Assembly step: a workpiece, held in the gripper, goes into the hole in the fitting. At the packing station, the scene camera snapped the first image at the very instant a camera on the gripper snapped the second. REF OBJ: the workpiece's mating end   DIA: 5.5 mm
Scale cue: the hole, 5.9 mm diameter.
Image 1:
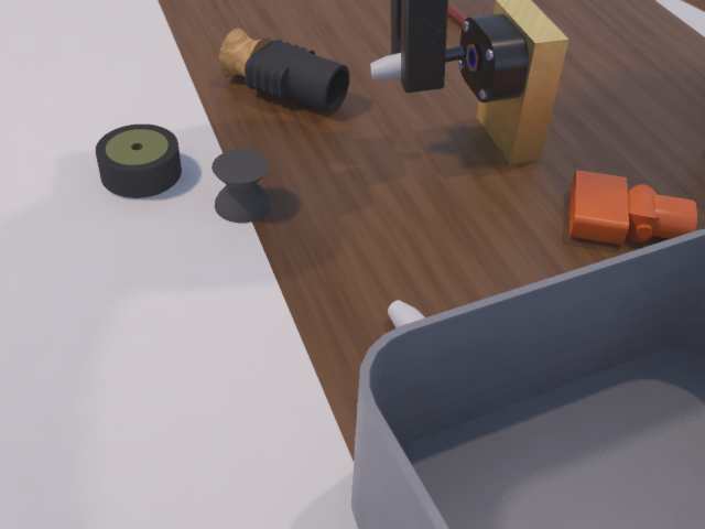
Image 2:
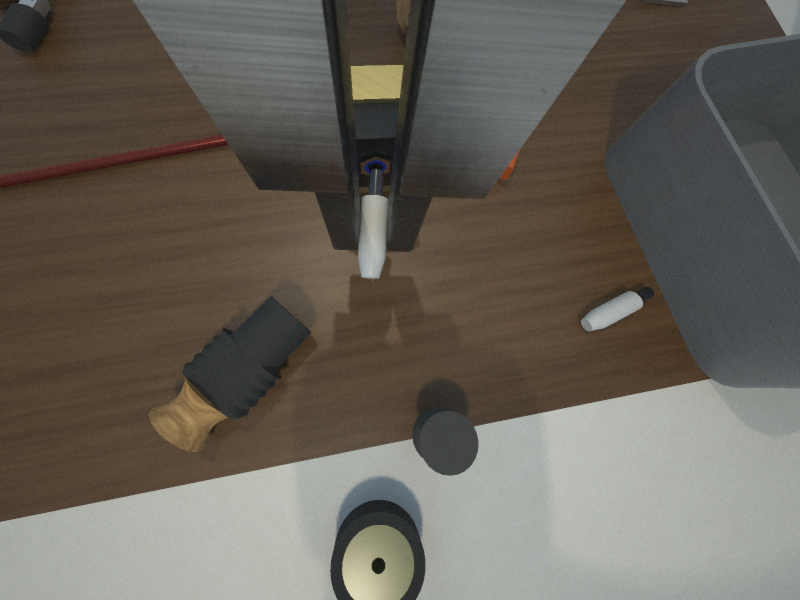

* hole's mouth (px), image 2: [375, 167]
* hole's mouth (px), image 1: [472, 57]
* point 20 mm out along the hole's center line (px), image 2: [380, 214]
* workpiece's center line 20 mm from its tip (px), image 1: [418, 61]
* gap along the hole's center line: 3.9 mm
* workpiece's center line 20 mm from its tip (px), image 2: [373, 223]
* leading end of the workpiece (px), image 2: [376, 170]
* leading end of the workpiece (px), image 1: [464, 51]
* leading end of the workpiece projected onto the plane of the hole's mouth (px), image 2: [375, 161]
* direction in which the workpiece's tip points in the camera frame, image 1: [0.98, -0.21, -0.02]

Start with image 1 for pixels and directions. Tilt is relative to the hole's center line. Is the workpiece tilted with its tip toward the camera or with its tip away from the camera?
It's tilted 13° with its tip toward the camera.

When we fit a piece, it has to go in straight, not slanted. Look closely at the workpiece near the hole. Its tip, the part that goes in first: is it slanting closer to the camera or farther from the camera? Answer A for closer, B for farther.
A

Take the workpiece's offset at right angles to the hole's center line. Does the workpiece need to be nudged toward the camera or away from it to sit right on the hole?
Away from it

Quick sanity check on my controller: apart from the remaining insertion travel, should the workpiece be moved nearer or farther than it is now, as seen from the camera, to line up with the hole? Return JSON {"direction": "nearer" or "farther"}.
{"direction": "farther"}

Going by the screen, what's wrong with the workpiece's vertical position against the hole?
It's high

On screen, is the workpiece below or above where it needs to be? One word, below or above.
above
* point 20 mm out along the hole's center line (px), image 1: [427, 63]
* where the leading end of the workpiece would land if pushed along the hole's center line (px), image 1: [473, 50]

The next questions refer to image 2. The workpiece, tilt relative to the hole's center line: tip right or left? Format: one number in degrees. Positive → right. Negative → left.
10

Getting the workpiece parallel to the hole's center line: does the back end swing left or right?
right

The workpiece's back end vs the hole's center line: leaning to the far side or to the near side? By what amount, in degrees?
11° to the far side

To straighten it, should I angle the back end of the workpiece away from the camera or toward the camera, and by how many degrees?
Toward the camera, 11 degrees
